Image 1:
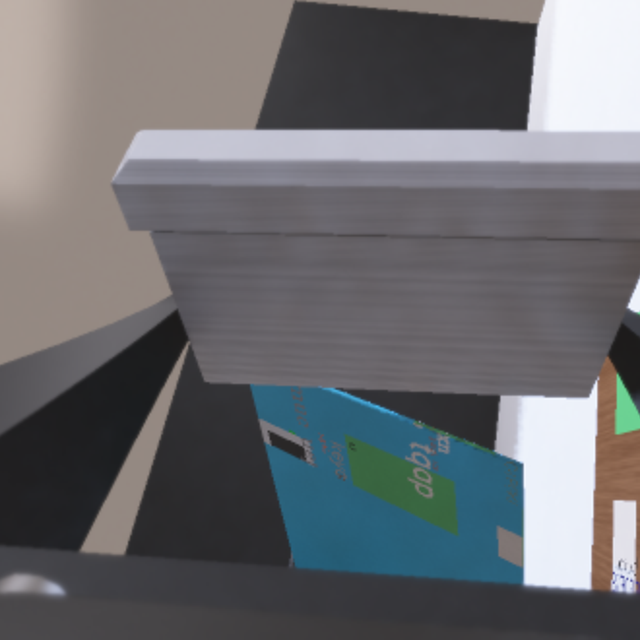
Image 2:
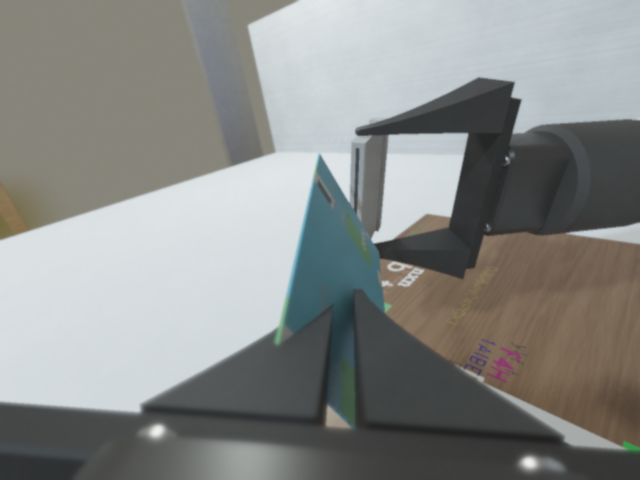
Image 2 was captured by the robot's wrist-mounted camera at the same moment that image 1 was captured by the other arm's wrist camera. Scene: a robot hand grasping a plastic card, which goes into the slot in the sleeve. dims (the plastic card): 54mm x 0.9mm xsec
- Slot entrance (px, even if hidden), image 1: [390, 373]
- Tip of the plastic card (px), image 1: [363, 401]
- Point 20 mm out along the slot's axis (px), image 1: [390, 432]
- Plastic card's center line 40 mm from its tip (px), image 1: [386, 554]
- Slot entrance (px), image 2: [355, 209]
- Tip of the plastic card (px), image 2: [351, 207]
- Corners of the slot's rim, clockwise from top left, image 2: [355, 149], [359, 149], [355, 258], [352, 257]
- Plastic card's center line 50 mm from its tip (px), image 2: [350, 295]
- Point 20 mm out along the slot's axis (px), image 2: [341, 229]
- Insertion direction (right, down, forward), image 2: [0.36, -0.49, 0.79]
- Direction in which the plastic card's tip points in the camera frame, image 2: [0.08, -0.60, 0.80]
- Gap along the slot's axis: 8.4 mm
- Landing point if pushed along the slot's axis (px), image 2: [356, 199]
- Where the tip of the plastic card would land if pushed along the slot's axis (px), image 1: [362, 375]
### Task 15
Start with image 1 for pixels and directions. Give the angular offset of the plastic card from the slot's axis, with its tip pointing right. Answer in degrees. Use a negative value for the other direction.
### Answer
-5
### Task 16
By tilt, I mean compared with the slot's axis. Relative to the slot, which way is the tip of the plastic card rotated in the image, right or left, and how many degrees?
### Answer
Left, 5 degrees
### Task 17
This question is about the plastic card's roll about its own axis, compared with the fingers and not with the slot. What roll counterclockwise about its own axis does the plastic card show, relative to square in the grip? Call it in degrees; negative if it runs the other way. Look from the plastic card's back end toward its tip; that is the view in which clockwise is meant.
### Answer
+29
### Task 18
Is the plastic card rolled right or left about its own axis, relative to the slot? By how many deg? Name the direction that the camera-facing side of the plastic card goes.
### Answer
Left, 28°
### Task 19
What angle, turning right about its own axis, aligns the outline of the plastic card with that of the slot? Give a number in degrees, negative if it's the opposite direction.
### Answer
+28
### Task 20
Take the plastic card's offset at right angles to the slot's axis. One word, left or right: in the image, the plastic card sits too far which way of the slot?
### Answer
left
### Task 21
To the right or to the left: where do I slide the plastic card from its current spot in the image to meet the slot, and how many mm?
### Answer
To the right, 4.5 mm
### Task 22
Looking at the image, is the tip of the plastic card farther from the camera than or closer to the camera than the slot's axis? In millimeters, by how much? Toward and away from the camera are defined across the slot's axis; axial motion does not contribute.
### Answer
Closer, 0.3 mm
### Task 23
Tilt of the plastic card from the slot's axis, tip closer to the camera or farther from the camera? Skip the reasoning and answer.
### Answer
Farther
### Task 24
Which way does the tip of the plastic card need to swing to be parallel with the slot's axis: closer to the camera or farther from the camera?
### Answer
Closer
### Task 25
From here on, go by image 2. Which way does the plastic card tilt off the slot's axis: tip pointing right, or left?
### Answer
Left
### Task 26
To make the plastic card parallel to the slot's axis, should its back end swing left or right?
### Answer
Left
